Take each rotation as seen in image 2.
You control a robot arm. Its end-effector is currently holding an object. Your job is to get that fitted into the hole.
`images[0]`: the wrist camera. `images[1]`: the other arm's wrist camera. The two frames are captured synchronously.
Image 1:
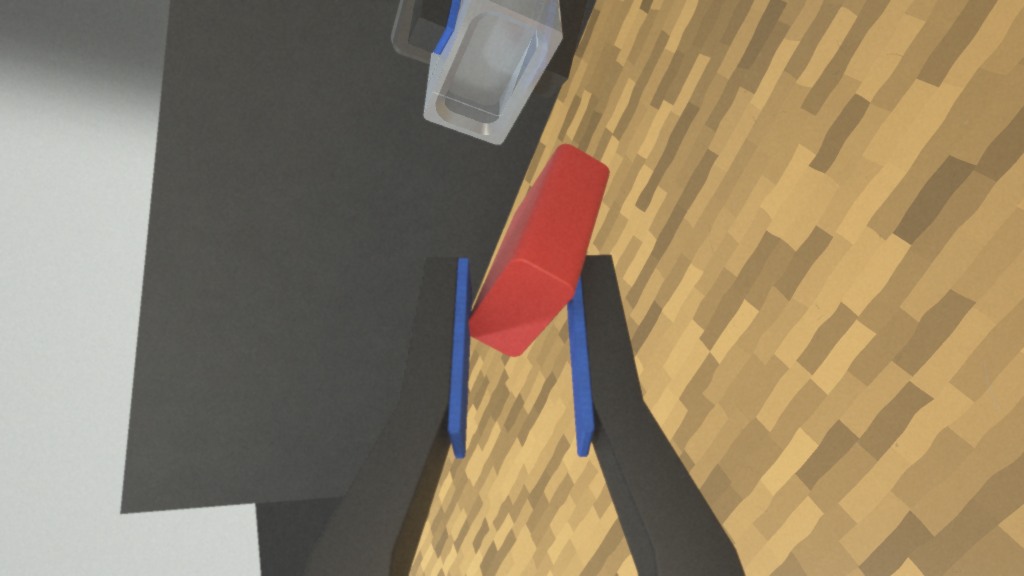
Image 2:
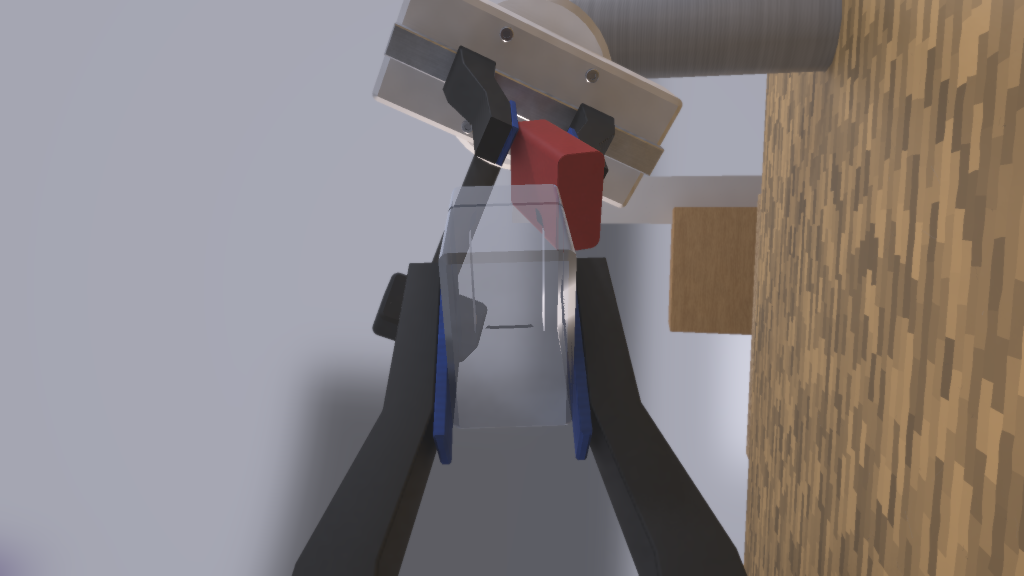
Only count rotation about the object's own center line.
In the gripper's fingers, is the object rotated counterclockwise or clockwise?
counterclockwise
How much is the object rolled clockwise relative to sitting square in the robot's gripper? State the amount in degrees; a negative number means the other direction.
-26
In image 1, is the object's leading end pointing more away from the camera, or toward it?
away
